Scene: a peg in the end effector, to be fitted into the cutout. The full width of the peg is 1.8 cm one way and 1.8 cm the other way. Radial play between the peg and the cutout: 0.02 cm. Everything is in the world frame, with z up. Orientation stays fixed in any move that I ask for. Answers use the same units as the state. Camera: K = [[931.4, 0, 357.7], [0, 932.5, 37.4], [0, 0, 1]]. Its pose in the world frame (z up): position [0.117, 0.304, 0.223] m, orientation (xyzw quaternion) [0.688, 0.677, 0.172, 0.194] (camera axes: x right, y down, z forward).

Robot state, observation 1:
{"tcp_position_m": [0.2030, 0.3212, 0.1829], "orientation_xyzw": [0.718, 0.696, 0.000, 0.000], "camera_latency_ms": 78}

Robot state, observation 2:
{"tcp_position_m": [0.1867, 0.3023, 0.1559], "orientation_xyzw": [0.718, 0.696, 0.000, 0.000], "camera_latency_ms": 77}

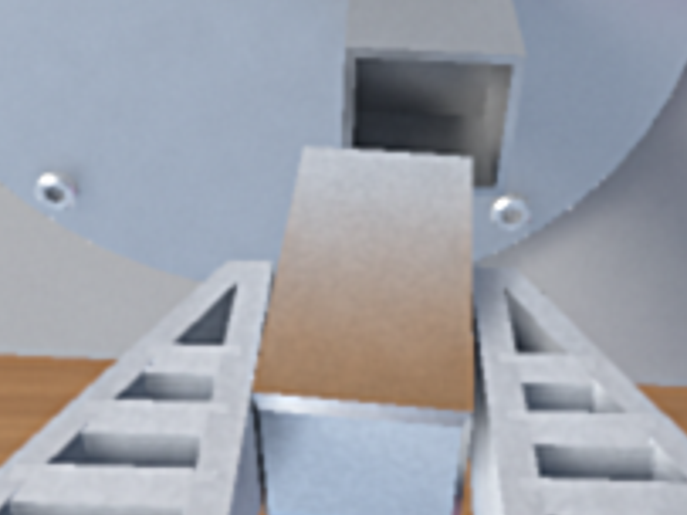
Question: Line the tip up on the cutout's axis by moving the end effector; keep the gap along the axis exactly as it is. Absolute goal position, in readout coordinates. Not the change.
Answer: [0.1831, 0.3075, 0.1559]

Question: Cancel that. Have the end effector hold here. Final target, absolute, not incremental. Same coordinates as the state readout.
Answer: [0.1867, 0.3023, 0.1559]
